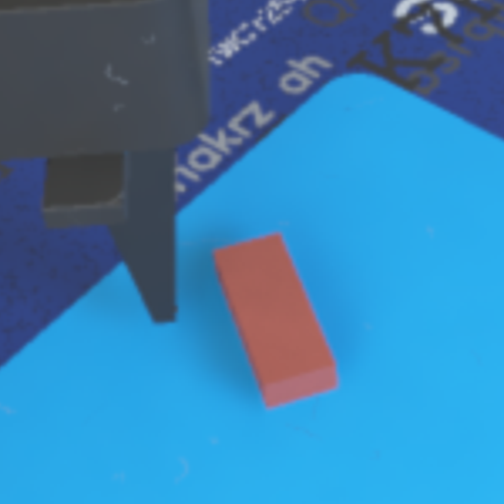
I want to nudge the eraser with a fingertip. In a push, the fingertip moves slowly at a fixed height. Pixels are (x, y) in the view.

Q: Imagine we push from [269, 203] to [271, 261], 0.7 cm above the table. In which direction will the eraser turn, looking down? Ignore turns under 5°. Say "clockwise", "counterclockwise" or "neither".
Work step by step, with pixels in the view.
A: In the view, it goes mostly down.
The center of mass is at [273, 317].
The push's line passes through the center of mass.
Pushing down, through the center of mass, slides it with almost no turn.
Answer: neither
